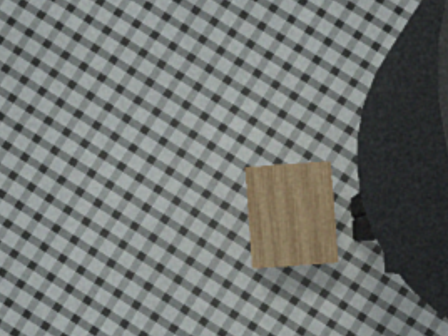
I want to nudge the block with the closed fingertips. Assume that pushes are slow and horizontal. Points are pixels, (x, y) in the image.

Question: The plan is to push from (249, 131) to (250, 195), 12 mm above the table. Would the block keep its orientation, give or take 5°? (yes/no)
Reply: no
